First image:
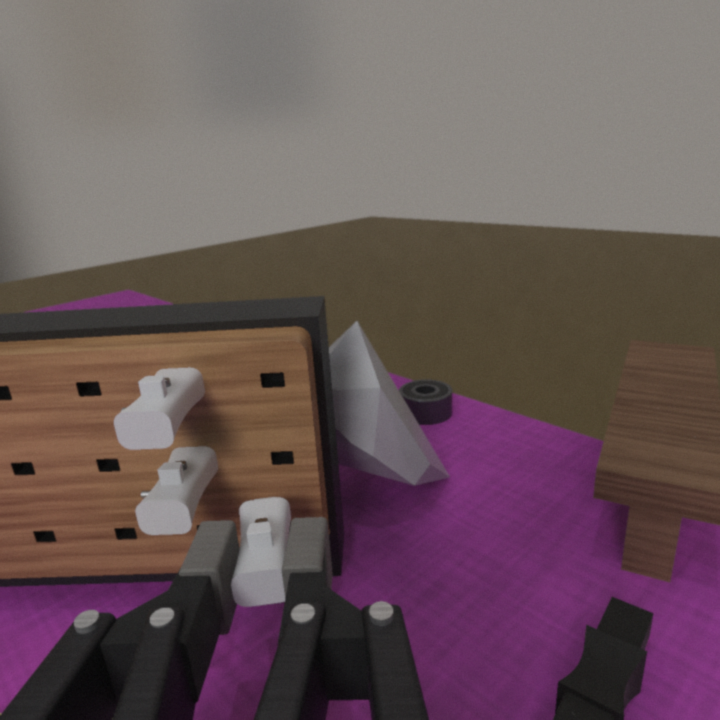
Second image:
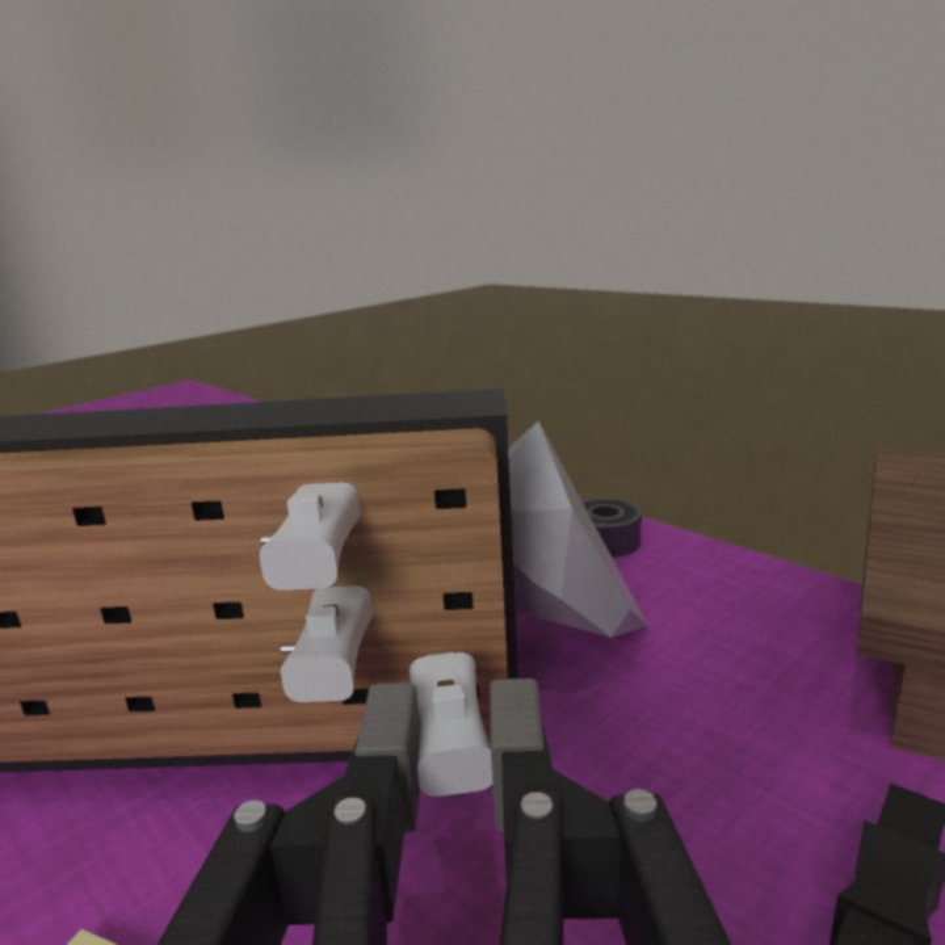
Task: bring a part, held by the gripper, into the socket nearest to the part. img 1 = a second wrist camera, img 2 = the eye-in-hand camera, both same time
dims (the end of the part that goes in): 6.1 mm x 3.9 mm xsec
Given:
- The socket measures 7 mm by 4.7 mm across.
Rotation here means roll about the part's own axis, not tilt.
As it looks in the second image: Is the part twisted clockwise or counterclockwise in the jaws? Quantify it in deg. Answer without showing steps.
0°
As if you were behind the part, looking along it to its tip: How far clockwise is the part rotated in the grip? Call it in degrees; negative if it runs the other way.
0
